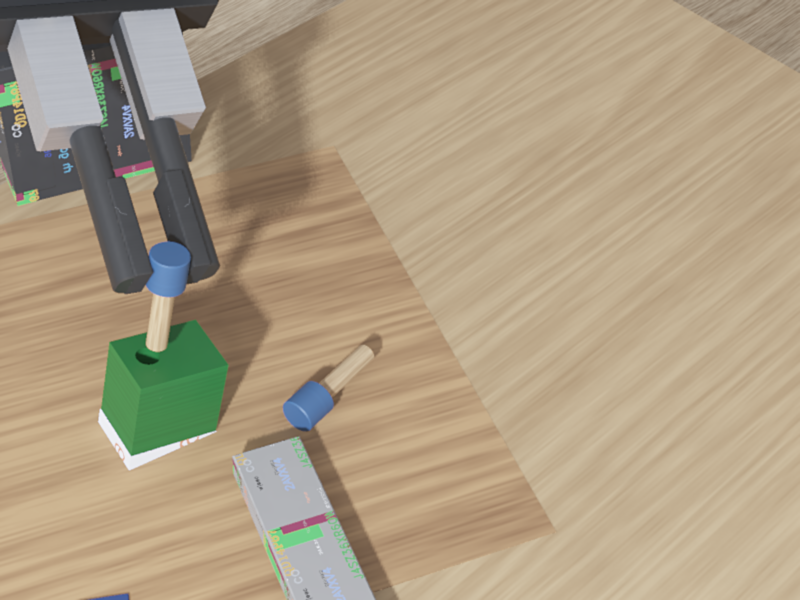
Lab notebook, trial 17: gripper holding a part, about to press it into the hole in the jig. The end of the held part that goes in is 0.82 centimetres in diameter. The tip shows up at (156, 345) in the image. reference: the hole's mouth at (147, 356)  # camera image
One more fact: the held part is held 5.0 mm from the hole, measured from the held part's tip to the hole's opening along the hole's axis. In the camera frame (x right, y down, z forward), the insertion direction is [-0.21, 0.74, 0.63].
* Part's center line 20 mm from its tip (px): (162, 307)
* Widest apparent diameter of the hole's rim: 25 px
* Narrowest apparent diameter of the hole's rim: 17 px
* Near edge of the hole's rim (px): (146, 364)
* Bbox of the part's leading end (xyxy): [147, 338, 165, 351]
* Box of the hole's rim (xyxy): [135, 347, 159, 364]
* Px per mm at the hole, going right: 2.6
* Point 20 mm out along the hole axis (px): (153, 318)
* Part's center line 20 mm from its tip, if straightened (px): (162, 307)
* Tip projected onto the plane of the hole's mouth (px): (155, 354)
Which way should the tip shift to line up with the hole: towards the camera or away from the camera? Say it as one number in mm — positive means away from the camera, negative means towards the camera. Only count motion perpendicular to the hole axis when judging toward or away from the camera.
-2
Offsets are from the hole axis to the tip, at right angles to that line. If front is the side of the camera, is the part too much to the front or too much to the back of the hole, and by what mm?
Too much to the back, 2 mm.
